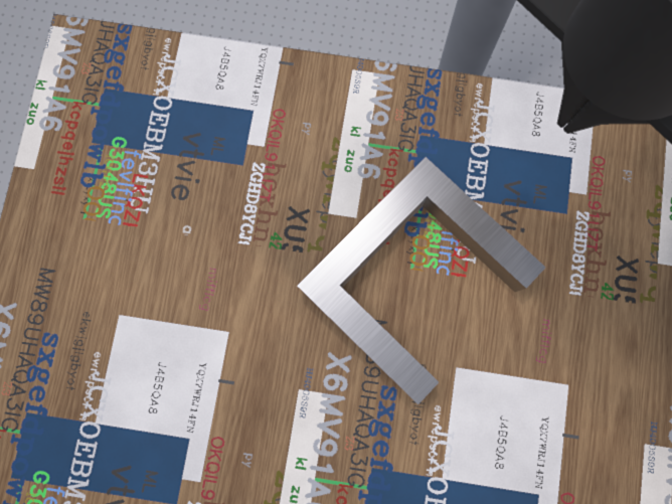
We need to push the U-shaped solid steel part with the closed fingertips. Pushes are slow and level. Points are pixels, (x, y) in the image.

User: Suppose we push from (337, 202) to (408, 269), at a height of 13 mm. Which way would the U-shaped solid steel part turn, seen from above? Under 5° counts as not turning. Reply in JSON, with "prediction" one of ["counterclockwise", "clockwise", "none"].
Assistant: {"prediction": "none"}
